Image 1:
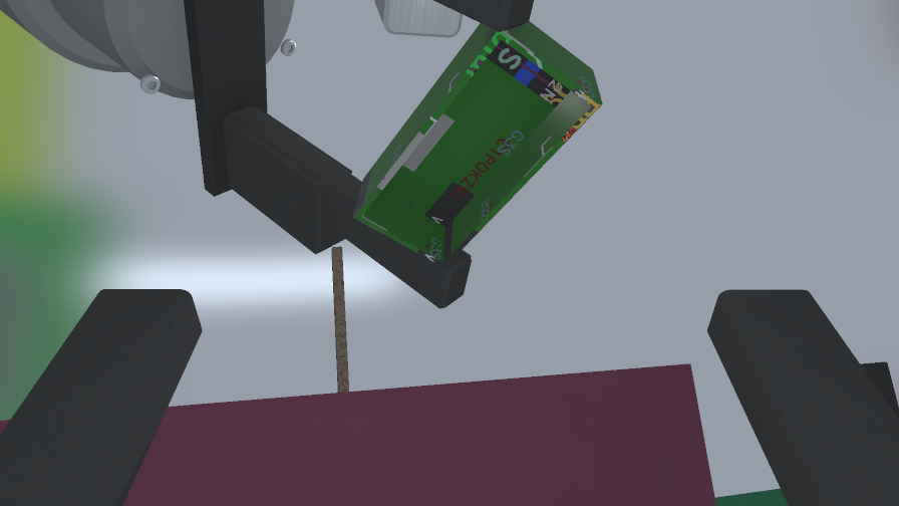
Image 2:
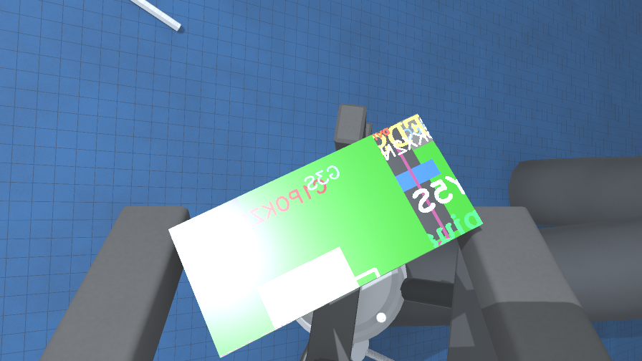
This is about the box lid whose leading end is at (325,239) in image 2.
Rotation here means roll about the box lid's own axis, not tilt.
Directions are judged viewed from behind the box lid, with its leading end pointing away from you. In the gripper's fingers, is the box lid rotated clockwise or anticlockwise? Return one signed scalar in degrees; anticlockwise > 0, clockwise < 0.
26

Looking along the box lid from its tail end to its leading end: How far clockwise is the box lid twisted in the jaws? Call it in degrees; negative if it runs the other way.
-26

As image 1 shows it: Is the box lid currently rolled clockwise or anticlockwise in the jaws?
clockwise

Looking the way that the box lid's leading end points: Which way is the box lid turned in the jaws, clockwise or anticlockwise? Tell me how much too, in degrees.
anticlockwise, 26°
